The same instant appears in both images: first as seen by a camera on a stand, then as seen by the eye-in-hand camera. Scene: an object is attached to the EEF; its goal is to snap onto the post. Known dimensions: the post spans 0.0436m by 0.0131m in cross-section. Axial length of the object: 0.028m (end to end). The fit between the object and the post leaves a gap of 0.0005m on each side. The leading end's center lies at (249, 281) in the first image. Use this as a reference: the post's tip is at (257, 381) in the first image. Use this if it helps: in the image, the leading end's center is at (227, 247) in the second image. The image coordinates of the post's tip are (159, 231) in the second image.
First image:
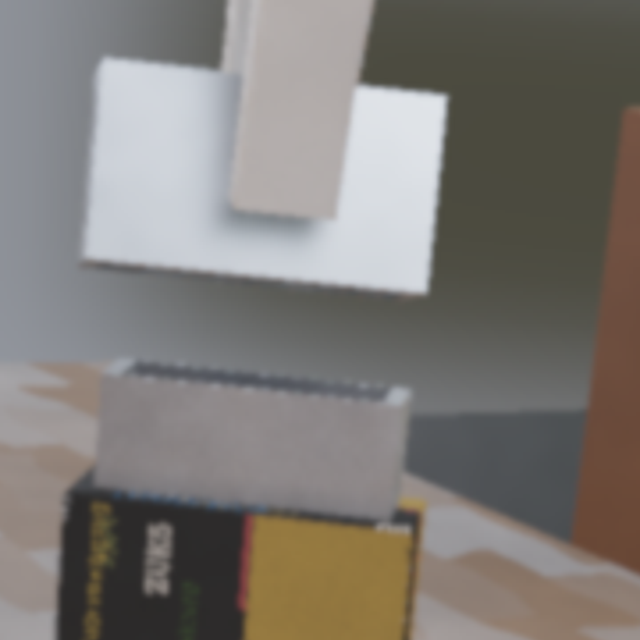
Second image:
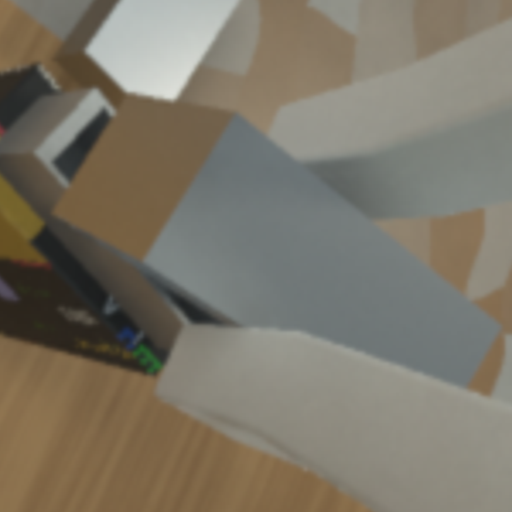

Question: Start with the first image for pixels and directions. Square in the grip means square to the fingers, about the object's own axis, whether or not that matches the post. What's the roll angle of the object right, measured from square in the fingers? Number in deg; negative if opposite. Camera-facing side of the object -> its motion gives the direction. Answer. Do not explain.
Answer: 0
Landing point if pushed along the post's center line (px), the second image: (168, 243)
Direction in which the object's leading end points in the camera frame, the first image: [-0.09, 0.99, 0.10]
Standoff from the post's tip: 14 mm

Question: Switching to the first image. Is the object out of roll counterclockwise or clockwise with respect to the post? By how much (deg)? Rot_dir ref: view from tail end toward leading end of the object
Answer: 15° counterclockwise

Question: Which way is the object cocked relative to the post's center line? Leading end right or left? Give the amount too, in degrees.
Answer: 1° left
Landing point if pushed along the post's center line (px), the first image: (241, 379)

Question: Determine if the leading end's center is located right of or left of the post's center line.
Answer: Left
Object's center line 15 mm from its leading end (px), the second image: (285, 272)
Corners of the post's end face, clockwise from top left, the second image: (95, 87), (264, 298), (217, 360), (34, 152)
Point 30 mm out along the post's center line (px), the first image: (274, 171)

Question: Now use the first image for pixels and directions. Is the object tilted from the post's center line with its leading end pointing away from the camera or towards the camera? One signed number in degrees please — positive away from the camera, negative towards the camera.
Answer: -12
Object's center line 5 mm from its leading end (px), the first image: (252, 245)

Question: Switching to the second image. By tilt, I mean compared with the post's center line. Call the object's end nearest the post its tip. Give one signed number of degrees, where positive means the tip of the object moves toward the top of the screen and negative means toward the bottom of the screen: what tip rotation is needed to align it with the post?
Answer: -10

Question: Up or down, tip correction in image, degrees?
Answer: Down 10°
